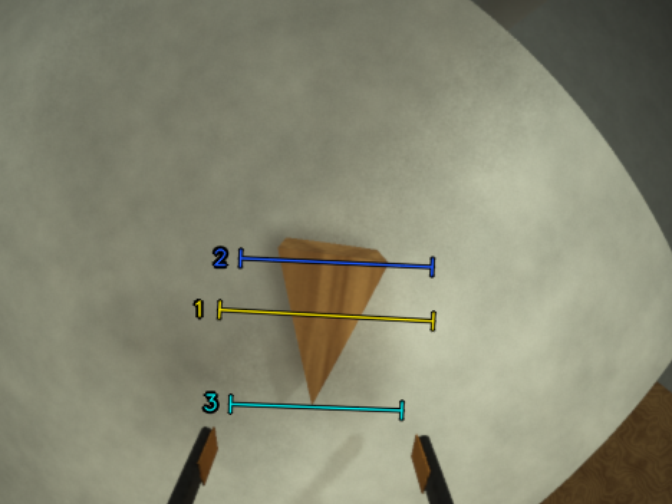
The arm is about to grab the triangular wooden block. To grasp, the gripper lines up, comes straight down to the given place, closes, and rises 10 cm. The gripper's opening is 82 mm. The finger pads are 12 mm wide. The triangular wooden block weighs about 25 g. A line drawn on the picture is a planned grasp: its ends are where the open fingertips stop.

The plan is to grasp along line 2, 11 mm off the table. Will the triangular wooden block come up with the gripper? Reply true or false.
true
